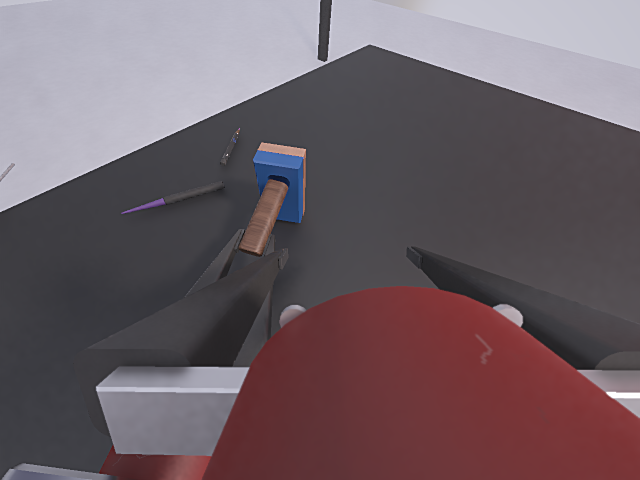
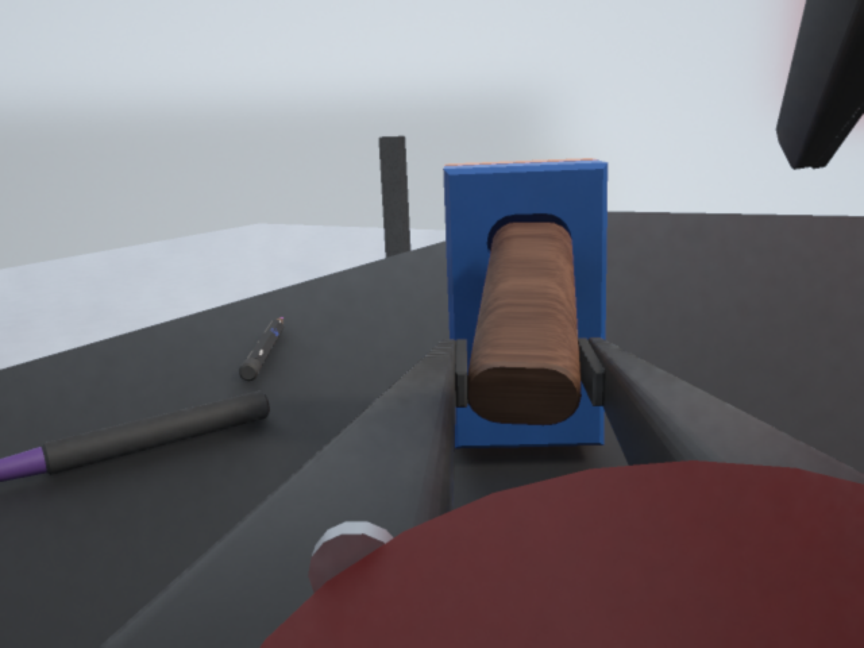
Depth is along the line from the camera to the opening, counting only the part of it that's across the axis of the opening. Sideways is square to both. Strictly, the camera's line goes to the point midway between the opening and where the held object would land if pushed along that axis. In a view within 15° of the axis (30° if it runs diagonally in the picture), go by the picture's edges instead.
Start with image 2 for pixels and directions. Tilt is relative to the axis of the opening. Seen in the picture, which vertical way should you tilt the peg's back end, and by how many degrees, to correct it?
Up, 13.4°

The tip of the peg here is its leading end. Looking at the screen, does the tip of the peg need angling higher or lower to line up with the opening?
Lower

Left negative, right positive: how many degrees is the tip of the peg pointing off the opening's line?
5.9°
